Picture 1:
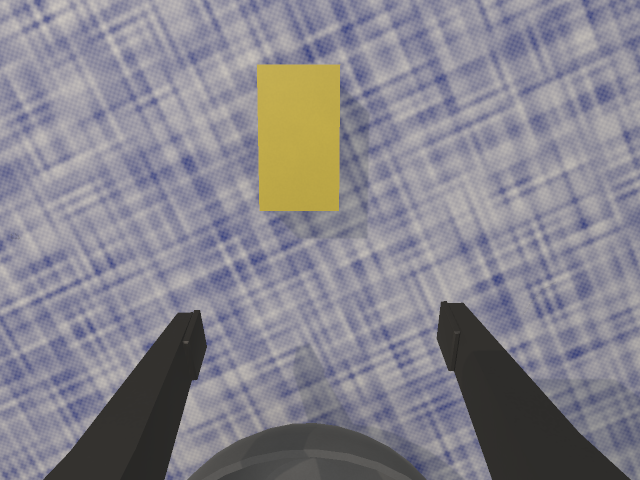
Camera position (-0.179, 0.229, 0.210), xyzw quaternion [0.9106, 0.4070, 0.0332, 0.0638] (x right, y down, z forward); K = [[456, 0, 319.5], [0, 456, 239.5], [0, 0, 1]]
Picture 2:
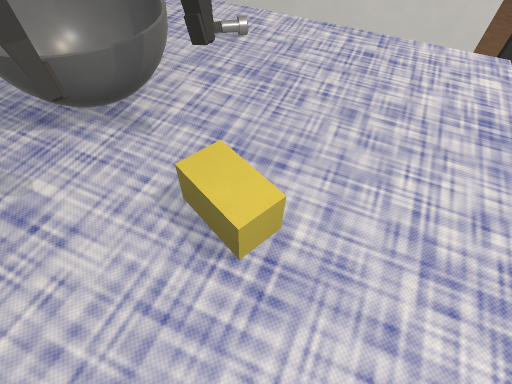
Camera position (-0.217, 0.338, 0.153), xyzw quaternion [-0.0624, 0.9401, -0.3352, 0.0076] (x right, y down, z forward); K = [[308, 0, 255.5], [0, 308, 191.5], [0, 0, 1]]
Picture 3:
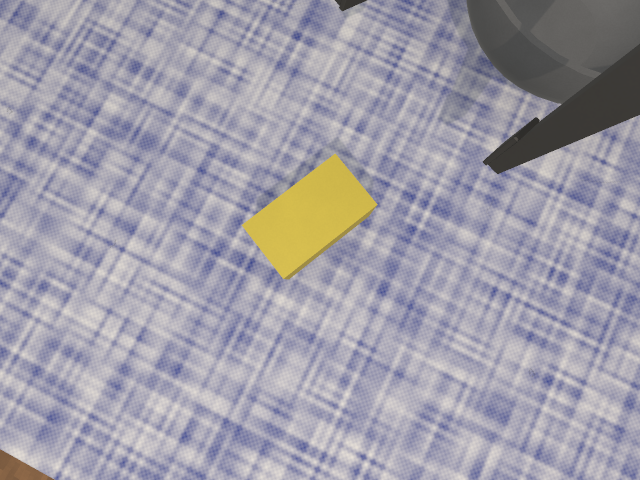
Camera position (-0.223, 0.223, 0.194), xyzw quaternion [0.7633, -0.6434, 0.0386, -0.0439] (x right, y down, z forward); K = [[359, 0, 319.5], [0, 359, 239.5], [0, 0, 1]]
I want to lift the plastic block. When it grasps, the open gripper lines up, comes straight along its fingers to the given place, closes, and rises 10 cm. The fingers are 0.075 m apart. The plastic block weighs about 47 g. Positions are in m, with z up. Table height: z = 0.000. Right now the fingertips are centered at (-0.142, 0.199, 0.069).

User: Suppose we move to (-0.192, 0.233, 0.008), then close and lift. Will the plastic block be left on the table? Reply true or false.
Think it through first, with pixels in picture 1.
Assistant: Open fingertips: (214, 147) and (387, 141)
Their height above the table: 0.008 m
Way in: clear.
The fingers overlap it by 0.026 m from their tips.
Width at the pads: 0.031 m
Once gripped, the pads press on it head-on.
Weight: about 47 g
Center of mass: (300, 142)
The pads can hold that.
Answer: false

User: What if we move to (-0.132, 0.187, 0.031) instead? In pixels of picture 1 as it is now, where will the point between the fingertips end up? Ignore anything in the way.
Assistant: (314, 329)

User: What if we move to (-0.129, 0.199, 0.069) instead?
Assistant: (347, 352)

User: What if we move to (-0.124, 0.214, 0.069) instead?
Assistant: (395, 333)

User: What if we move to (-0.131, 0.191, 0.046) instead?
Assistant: (325, 339)

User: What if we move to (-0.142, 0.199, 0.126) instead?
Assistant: (324, 417)

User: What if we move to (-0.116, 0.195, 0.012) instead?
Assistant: (352, 330)

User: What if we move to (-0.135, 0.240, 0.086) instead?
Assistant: (453, 266)

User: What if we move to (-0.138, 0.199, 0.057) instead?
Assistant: (328, 321)
